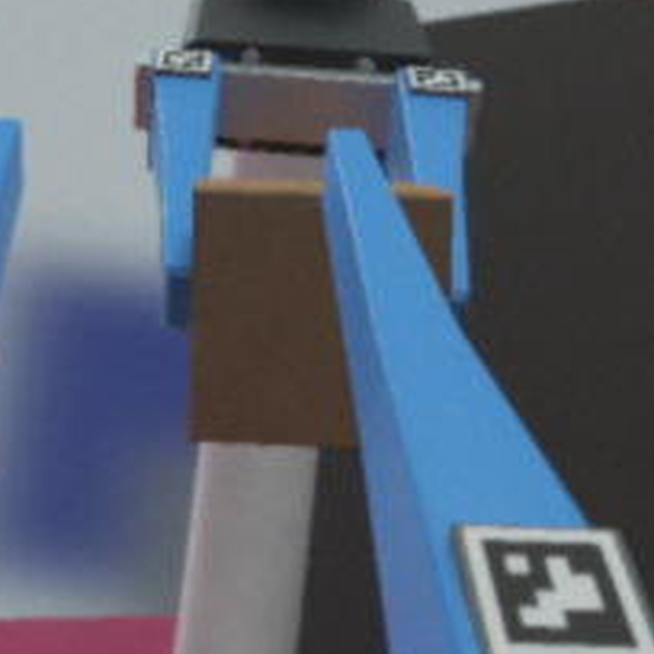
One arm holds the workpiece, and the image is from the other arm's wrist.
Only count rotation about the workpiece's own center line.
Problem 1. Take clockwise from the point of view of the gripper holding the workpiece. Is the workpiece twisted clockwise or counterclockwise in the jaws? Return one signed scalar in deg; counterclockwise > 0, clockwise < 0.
-3

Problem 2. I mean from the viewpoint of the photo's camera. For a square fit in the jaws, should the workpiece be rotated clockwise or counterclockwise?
clockwise
